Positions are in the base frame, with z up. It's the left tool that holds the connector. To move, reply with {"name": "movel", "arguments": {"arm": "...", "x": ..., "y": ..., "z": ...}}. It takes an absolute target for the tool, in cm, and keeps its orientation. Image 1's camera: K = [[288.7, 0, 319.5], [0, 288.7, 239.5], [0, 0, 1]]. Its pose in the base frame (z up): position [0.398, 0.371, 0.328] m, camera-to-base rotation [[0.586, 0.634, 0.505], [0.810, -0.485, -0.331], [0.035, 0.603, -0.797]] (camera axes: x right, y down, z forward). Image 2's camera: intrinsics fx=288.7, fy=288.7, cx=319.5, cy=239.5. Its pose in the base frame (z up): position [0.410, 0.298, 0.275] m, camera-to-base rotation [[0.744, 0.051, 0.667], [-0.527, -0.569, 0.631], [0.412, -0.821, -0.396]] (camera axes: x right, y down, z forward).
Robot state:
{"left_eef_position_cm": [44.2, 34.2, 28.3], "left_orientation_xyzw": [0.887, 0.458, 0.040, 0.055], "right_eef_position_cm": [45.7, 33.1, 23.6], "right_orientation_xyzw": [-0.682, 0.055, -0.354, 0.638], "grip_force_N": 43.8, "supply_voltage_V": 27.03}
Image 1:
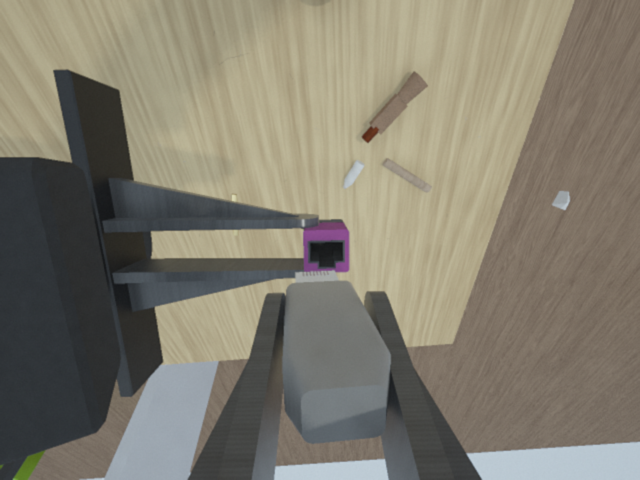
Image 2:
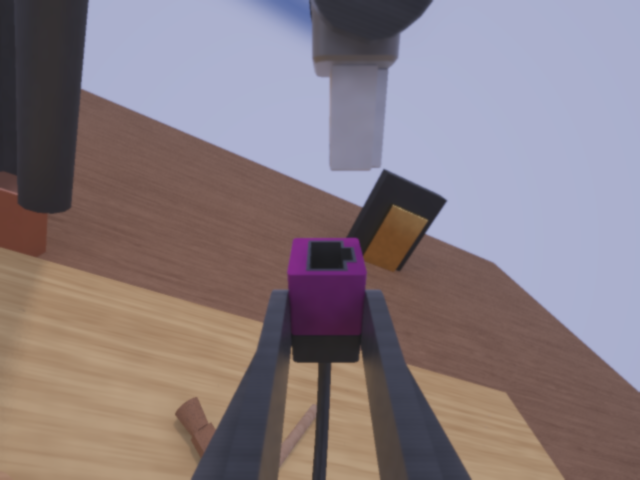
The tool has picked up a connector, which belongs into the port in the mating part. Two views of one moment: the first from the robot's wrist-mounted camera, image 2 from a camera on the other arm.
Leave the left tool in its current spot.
{"name": "movel", "arguments": {"arm": "left", "x": 44.2, "y": 34.2, "z": 28.3}}
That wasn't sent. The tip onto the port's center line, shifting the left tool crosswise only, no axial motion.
{"name": "movel", "arguments": {"arm": "left", "x": 44.2, "y": 34.7, "z": 28.2}}
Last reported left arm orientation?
[0.887, 0.458, 0.040, 0.055]
